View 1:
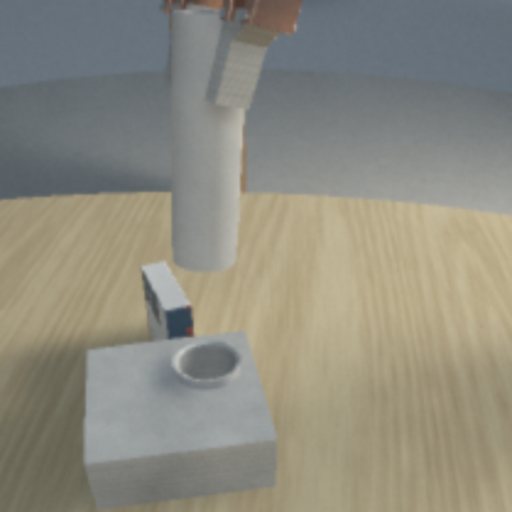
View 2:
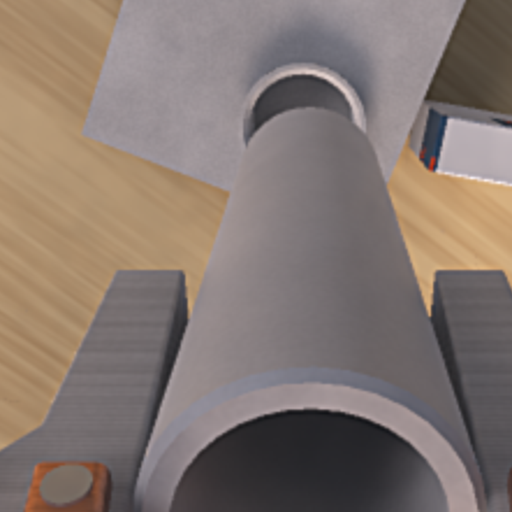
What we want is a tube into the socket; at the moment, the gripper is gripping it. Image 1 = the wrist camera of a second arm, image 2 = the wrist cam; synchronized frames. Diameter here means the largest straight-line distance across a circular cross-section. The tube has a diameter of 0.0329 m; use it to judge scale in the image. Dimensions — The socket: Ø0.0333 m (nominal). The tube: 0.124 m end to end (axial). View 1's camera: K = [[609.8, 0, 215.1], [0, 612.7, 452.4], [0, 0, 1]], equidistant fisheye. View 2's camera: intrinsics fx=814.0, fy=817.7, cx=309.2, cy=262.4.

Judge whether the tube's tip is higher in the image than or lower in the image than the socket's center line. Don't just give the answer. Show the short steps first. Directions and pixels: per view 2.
Tip at [309, 177], socket at [302, 129]
Gap along the axis ≈ 63.7 mm
Pushed straight in, it lands at [309, 140]
Its miss has a component of 10.4 px down in the image
Scale that way ≈ 3.26 px/mm
Offset = 10.4 / 3.26 = 3.2 mm
Final answer: Lower
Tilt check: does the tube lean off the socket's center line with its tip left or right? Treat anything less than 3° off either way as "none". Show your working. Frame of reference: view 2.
Tip at [309, 177]
50 mm back along its center line: [309, 251]
If it were straight, that would be at [310, 230]
The difference has a component of 0.6 px left
At about 5.67 px/mm, that's 0.6 / 5.67 = 0.1 mm
Its rear end leans asin(0.1 / 50) = 0° that way
Final answer: none
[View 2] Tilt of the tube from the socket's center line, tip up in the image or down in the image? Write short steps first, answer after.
Tip at [309, 177]
50 mm back along its center line: [309, 251]
If it were straight, that would be at [310, 230]
The difference has a component of 21.6 px down in the image
At about 5.51 px/mm, that's 21.6 / 5.51 = 3.9 mm
Its rear end leans asin(3.9 / 50) = 4° that way, so its tip points up in the image
Final answer: Up
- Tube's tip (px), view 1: [204, 257]
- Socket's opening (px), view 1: [206, 359]
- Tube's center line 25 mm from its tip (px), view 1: [205, 213]
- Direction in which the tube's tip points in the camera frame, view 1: [-0.03, 0.71, 0.70]
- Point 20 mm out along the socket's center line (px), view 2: [301, 138]
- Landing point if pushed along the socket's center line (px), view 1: [210, 355]
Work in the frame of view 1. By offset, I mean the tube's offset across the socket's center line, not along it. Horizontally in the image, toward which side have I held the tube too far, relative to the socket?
The right.
